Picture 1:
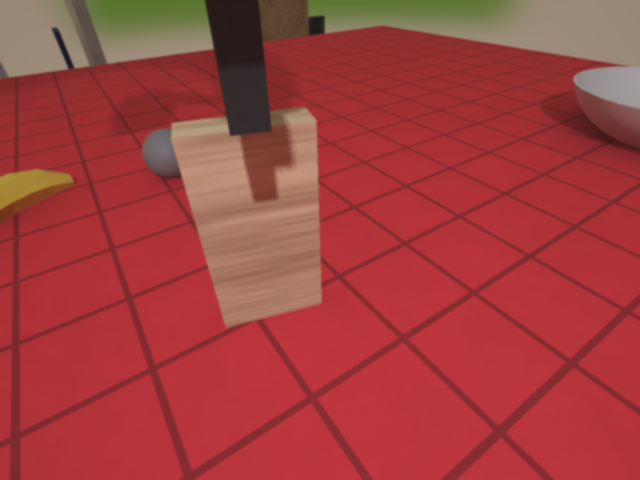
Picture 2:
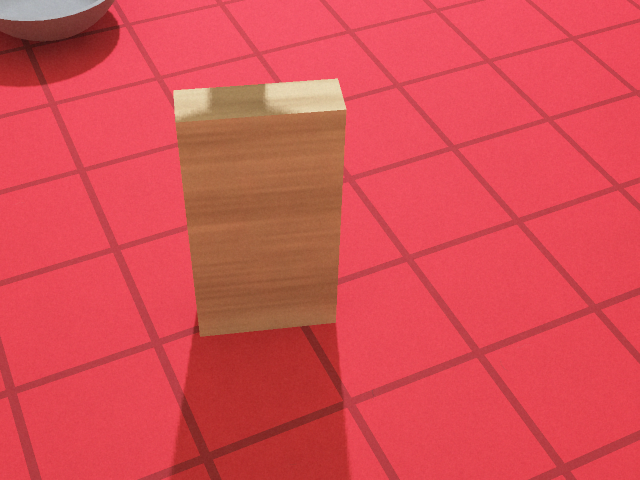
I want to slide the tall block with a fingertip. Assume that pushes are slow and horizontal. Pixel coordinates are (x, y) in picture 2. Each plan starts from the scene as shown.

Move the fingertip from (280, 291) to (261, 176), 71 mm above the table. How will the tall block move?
It starts to tip over.

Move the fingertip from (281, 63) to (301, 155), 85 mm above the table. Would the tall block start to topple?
Yes.
